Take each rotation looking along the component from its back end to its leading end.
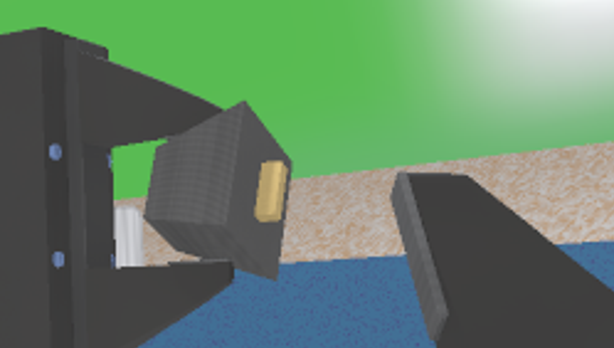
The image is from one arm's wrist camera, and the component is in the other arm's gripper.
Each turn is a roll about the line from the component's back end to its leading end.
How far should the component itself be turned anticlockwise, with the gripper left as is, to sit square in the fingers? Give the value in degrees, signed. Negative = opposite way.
-23
